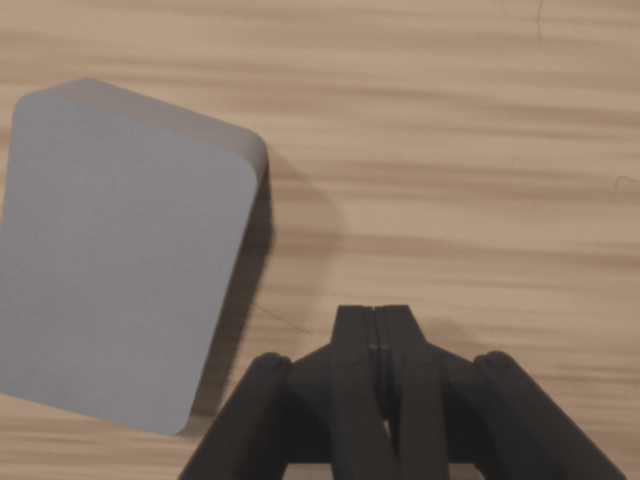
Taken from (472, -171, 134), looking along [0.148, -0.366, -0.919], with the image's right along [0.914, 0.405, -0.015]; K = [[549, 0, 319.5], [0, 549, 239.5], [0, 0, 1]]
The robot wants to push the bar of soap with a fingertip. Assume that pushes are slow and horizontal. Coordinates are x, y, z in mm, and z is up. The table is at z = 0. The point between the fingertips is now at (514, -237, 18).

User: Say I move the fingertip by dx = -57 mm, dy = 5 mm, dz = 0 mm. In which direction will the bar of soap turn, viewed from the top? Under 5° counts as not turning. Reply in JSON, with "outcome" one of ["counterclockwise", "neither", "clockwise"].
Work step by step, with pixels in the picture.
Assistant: The push goes from (372, 341) to (157, 238).
In the picture, it goes mostly left.
The center of mass is at (127, 264). Projected to the push's height, it's at (118, 275).
The push's line passes above the center of mass.
Pushing left, above the center of mass, turns it counterclockwise.
Answer: {"outcome": "counterclockwise"}

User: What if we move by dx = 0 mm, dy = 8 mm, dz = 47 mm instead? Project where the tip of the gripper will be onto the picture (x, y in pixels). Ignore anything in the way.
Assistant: (413, 464)

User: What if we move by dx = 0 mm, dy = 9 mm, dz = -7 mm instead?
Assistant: (385, 299)

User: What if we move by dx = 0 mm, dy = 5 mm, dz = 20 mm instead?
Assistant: (390, 375)

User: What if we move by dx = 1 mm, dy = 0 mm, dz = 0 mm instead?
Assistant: (377, 343)

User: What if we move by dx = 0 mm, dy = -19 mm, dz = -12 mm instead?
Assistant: (340, 368)
